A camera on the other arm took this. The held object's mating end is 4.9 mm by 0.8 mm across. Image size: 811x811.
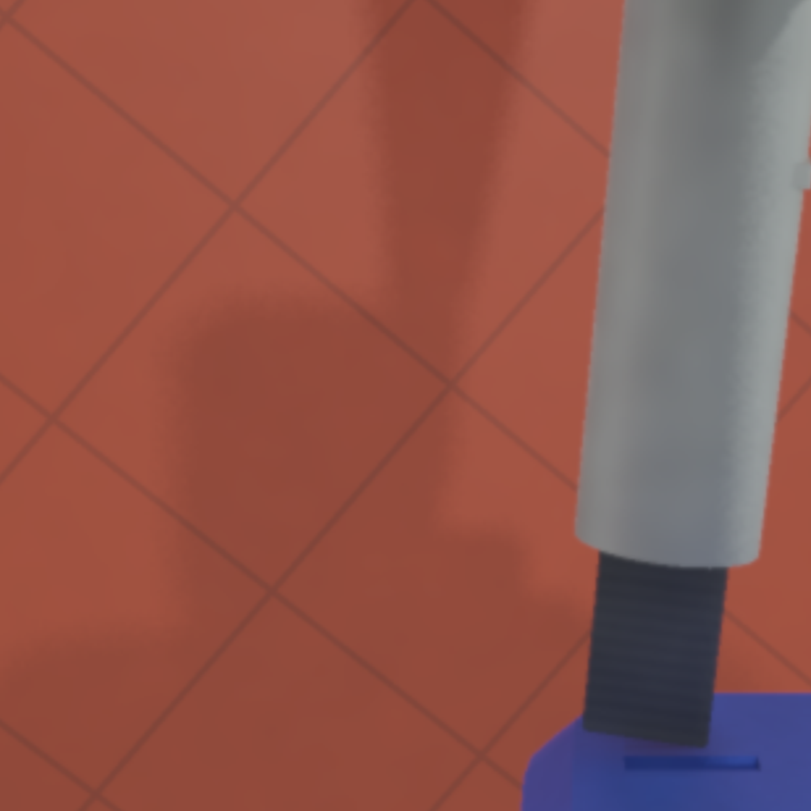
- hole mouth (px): (691, 763)
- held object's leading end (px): (644, 734)
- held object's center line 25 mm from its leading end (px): (714, 96)
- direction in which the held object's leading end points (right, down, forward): [-0.09, 0.97, 0.22]
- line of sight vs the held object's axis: 59°
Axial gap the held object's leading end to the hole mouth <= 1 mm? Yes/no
yes
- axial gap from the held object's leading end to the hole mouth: 0.6 mm
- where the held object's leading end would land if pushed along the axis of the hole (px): (644, 749)
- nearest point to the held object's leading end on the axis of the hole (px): (691, 748)
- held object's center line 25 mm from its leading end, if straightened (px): (649, 89)
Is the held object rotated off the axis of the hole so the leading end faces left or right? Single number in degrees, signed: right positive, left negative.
-5
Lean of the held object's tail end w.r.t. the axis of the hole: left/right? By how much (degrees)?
right, 5°
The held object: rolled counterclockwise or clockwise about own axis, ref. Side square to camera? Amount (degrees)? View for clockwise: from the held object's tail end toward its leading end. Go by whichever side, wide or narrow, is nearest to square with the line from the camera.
clockwise, 1°
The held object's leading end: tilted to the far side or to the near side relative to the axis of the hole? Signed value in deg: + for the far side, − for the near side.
+3
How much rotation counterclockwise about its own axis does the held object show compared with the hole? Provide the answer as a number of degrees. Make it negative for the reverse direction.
-6
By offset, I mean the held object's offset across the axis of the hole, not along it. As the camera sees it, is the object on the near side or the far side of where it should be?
the far side
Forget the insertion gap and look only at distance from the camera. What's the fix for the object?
Move it toward the camera.
